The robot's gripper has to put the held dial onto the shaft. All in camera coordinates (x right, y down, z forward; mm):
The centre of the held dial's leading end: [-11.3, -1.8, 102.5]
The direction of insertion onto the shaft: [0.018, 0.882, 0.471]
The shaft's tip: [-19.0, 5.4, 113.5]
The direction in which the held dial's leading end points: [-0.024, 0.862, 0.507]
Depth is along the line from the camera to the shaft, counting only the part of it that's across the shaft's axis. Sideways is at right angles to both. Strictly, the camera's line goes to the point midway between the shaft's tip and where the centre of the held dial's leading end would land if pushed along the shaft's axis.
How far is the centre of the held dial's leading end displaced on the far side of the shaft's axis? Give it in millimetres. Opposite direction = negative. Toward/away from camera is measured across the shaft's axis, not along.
-8
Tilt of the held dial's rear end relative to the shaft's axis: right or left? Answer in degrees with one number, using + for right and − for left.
+2
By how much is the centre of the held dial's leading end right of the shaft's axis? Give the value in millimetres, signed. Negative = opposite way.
+7
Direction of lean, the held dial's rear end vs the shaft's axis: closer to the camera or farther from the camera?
closer
